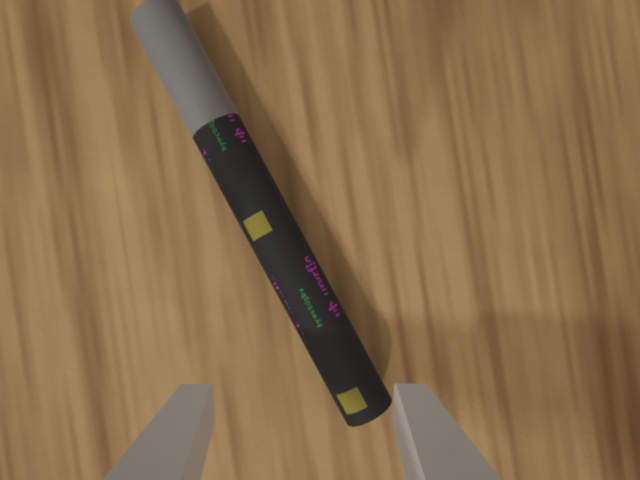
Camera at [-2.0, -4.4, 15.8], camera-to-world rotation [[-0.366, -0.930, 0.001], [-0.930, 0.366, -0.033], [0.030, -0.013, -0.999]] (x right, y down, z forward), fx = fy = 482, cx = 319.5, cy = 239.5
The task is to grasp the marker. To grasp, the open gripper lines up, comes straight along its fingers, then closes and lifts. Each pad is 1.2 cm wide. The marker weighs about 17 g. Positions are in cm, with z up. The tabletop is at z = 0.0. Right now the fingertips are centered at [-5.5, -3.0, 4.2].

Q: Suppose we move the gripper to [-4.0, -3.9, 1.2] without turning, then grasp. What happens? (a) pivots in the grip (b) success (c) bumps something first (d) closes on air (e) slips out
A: e

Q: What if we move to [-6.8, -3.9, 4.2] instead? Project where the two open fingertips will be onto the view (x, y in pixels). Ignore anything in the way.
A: [271, 434] and [448, 433]

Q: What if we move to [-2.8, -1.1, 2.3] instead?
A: [128, 312] and [283, 312]

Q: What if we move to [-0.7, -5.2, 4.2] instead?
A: [229, 182] and [406, 184]

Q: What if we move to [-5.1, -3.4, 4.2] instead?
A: [225, 379] and [403, 378]
